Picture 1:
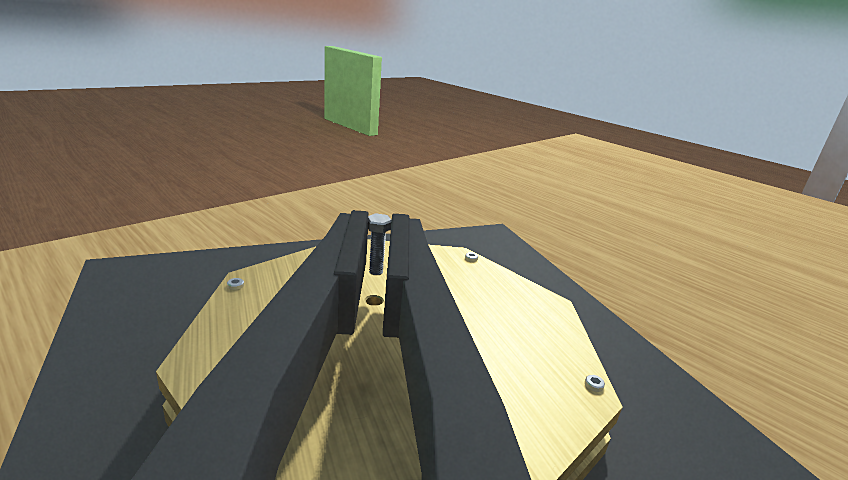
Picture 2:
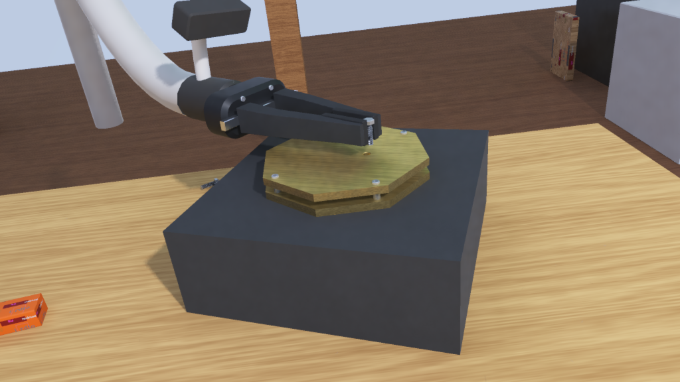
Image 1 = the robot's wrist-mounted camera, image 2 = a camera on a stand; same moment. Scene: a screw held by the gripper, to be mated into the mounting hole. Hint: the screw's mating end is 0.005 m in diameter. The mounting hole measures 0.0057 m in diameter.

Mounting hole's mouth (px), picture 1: (374, 300)
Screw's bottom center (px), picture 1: (376, 272)
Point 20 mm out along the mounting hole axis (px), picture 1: (377, 248)
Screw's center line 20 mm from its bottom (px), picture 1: (379, 219)
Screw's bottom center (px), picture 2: (370, 144)
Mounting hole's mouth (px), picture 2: (366, 153)
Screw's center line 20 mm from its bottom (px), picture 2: (368, 119)
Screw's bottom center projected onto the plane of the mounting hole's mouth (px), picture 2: (371, 154)
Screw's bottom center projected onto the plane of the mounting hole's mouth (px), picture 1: (374, 293)

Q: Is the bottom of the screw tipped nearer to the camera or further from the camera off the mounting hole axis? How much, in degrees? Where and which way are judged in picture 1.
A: 0.0°

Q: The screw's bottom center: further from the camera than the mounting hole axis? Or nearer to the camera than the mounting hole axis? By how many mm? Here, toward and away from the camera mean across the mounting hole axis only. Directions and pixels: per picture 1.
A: Further, 4 mm

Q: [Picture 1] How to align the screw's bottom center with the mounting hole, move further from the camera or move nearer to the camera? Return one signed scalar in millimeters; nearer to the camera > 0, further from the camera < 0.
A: 4

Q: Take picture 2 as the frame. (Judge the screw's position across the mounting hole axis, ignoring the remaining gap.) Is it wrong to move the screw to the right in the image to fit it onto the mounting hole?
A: Yes
